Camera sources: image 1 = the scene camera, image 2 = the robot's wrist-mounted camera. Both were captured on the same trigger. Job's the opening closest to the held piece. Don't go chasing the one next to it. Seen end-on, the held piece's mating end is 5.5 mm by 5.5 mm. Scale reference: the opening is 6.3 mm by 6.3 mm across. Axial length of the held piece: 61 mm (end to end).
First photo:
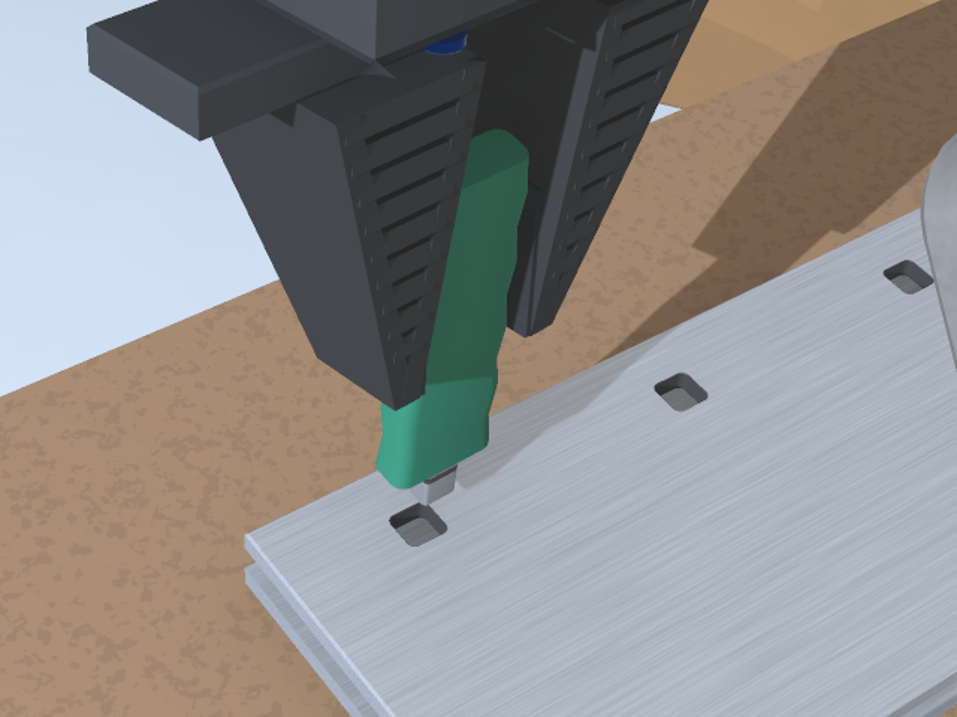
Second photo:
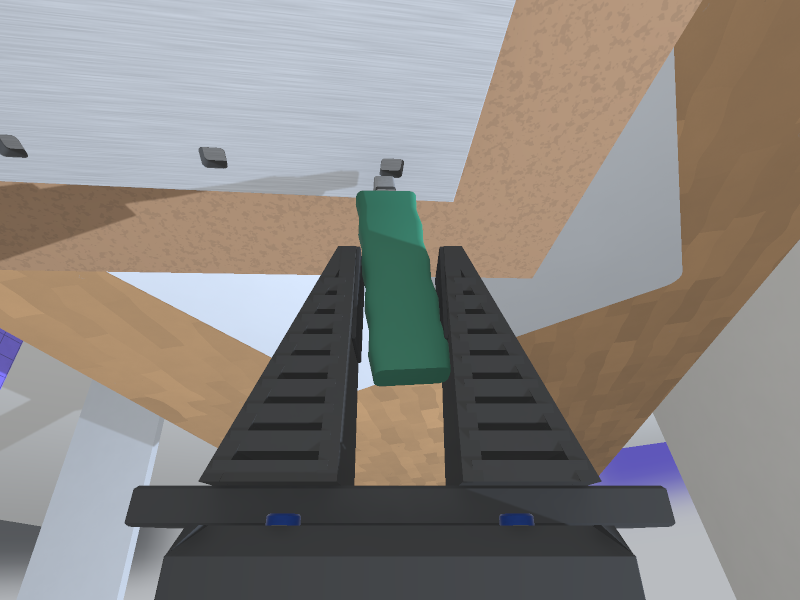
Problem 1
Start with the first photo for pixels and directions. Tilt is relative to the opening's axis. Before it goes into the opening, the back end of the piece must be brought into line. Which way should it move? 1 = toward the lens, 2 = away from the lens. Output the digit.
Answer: 2
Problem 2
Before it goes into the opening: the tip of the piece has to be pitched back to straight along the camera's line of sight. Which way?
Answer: Toward the lens
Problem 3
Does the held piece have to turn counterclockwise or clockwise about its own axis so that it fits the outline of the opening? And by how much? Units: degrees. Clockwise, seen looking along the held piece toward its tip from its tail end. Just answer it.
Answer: Clockwise, 2 deg
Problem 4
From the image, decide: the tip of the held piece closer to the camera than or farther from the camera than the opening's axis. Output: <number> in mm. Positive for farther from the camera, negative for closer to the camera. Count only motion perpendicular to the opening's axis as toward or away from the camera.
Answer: 2.9
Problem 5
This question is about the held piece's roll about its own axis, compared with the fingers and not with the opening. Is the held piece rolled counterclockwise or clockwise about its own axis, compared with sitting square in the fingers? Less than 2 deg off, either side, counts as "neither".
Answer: Clockwise
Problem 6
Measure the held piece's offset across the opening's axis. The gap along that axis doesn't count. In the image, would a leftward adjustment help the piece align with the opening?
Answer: Yes
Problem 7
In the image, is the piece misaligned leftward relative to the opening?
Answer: No
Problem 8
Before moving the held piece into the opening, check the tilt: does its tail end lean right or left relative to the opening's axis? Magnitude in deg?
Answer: Right, 1 deg
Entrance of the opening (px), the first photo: (418, 524)
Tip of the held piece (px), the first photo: (428, 486)
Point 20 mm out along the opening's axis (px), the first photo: (426, 426)
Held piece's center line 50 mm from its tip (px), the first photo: (460, 228)
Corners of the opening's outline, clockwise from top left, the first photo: (386, 518), (423, 500), (449, 529), (412, 548)
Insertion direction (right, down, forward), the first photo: [-0.07, 0.70, 0.71]
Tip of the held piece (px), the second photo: (383, 183)
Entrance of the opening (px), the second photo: (391, 168)
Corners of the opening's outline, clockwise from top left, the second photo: (381, 158), (404, 159), (401, 178), (379, 176)
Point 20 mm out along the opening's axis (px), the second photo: (398, 218)
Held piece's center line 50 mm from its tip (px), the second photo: (405, 331)
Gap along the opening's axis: 4.8 mm
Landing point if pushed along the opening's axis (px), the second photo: (382, 172)
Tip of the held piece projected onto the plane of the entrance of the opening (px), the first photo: (426, 508)
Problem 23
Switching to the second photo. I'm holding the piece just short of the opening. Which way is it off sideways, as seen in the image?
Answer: Left.
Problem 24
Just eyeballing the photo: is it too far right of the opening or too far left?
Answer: It's too far left.
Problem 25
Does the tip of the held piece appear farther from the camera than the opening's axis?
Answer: Yes
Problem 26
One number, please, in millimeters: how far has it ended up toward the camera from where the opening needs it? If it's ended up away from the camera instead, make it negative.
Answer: -1.1 mm
